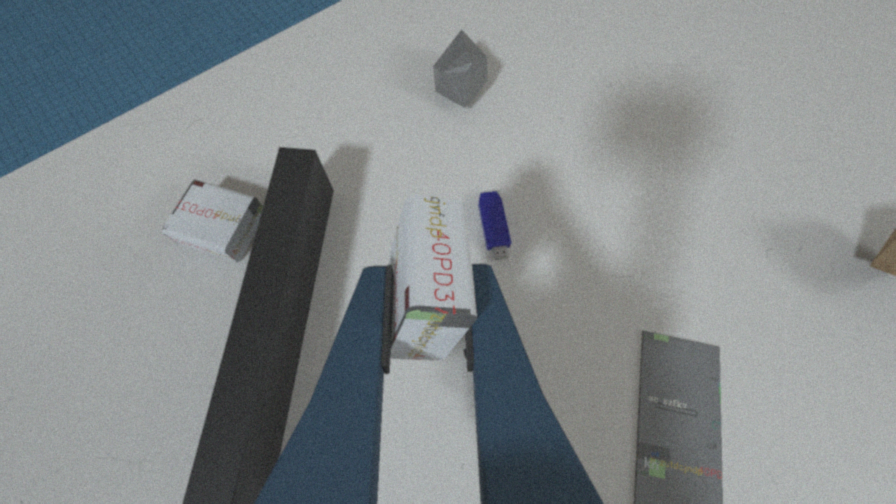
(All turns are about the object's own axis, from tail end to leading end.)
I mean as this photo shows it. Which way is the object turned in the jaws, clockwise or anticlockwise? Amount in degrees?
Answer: Clockwise, 15°

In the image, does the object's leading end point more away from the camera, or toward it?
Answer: Away

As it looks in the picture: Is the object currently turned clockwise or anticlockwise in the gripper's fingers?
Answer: Clockwise
